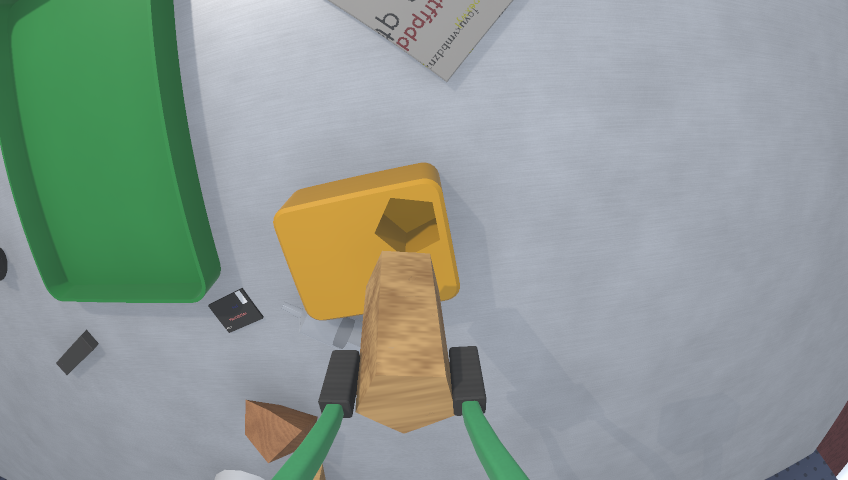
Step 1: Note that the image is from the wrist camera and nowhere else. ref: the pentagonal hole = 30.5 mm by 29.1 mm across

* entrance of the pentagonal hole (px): (408, 226)
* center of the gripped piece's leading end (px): (403, 279)
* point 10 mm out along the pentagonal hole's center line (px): (407, 235)
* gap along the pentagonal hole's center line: 29.5 mm
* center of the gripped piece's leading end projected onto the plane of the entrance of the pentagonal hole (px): (405, 247)
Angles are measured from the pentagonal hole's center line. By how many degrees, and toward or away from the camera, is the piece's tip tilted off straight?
5 degrees, toward the camera.
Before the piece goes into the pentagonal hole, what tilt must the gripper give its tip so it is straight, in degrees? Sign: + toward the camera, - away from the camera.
-5°
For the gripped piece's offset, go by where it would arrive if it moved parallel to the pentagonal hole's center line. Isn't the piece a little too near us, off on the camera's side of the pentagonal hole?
No
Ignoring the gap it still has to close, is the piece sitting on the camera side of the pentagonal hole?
No
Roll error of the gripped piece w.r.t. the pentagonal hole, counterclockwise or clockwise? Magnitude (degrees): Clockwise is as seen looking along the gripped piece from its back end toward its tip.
counterclockwise, 1 degree
